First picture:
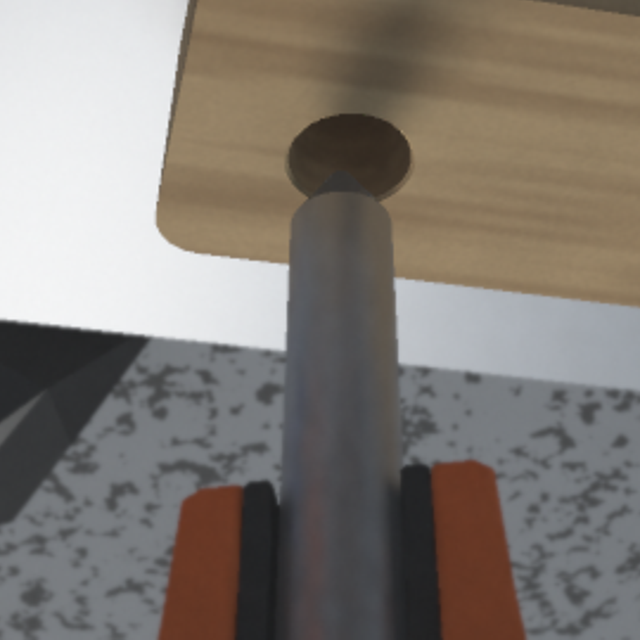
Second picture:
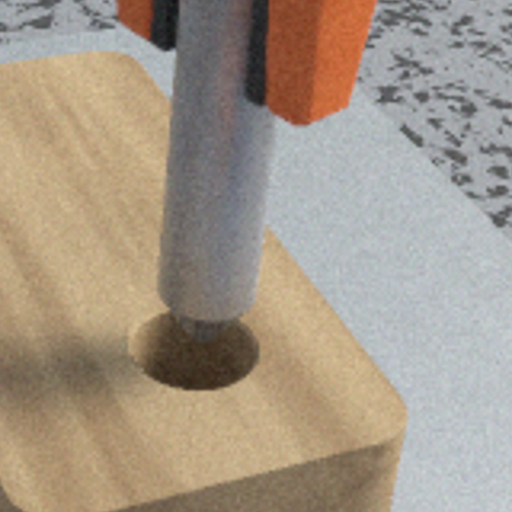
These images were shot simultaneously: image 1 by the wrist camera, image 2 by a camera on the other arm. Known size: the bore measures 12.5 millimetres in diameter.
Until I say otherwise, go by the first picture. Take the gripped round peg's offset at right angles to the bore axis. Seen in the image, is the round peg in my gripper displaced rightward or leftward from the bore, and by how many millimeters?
Leftward, 0.9 mm
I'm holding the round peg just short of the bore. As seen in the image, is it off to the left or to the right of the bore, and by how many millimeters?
To the left, 0.9 mm
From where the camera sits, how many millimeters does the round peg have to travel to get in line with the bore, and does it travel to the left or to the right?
0.9 mm, to the right
